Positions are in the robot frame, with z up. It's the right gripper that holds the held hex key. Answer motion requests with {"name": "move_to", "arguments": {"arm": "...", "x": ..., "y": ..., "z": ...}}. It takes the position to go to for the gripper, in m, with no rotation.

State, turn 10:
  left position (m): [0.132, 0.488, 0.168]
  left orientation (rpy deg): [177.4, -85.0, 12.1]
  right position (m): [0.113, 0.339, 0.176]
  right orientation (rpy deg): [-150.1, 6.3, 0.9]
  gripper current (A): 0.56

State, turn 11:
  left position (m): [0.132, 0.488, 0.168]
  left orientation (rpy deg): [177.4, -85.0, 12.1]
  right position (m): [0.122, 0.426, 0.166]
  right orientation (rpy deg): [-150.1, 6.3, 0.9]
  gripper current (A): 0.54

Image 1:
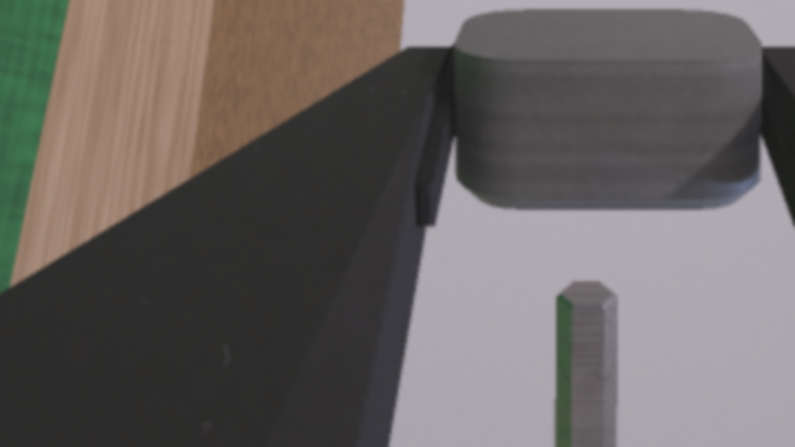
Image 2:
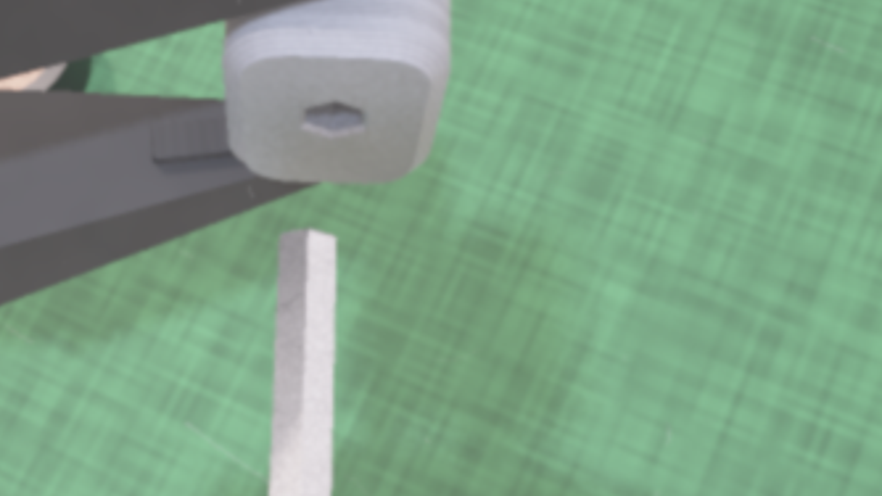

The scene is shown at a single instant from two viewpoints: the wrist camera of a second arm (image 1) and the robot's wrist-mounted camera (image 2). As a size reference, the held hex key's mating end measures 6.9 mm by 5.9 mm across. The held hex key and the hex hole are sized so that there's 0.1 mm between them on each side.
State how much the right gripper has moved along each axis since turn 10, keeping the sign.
[0.009, 0.087, -0.010]
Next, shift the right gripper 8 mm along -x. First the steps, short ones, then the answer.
Now at [0.122, 0.426, 0.166]
Move by [-0.008, 0.000, 0.000]
x: 0.122 - 0.008 = 0.114
y: 0.426 + 0.000 = 0.426
z: 0.166 + 0.000 = 0.166
Answer: {"name": "move_to", "arguments": {"arm": "right", "x": 0.114, "y": 0.426, "z": 0.166}}
